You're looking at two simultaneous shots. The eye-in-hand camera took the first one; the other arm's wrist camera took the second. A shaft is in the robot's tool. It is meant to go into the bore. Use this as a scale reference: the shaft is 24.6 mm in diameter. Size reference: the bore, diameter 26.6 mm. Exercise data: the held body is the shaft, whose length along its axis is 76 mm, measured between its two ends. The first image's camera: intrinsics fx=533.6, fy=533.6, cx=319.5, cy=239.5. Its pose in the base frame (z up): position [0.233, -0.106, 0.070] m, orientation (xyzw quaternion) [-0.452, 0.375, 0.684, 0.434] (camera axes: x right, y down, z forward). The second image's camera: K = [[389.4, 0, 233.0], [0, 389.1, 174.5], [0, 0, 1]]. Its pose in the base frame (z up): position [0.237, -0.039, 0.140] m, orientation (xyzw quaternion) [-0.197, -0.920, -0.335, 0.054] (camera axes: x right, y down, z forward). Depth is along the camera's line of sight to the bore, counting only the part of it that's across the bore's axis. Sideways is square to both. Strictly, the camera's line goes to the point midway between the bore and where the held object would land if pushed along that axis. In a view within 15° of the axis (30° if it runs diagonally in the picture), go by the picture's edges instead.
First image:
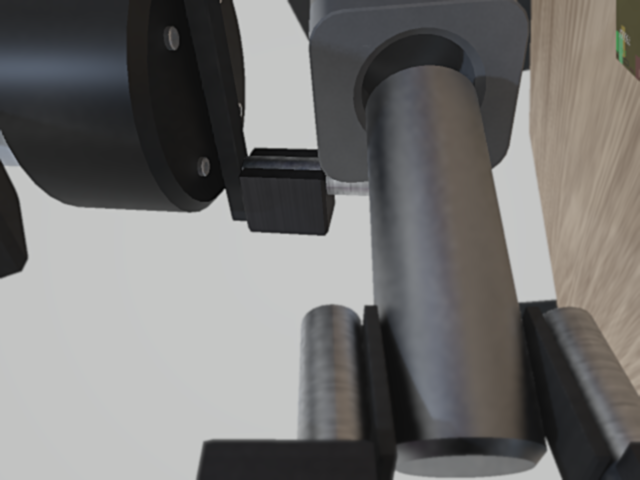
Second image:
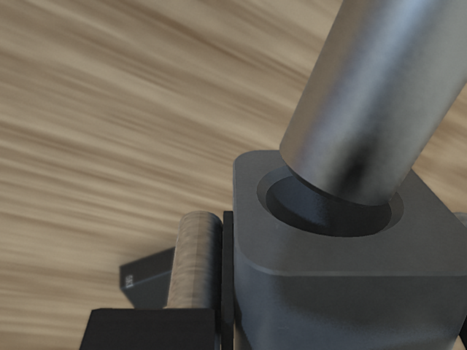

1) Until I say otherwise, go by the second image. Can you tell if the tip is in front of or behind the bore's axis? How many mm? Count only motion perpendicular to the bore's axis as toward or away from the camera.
0.5 mm in front
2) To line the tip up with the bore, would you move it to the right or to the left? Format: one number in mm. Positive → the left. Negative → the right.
0.0
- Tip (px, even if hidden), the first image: (419, 103)
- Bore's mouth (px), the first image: (419, 94)
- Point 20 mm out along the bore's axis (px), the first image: (433, 137)
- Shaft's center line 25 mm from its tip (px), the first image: (430, 192)
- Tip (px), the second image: (330, 176)
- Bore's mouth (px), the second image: (327, 193)
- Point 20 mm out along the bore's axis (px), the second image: (341, 103)
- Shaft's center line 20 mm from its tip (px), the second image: (378, 86)
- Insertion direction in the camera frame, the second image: [-0.01, 0.88, 0.47]
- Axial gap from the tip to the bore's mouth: 4.6 mm
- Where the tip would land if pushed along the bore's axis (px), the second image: (327, 194)
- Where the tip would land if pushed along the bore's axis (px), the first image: (417, 94)
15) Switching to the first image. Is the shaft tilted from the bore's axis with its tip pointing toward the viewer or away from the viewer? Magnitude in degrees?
16 degrees toward
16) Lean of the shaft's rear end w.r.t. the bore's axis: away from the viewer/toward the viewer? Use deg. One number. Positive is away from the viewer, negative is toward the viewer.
16
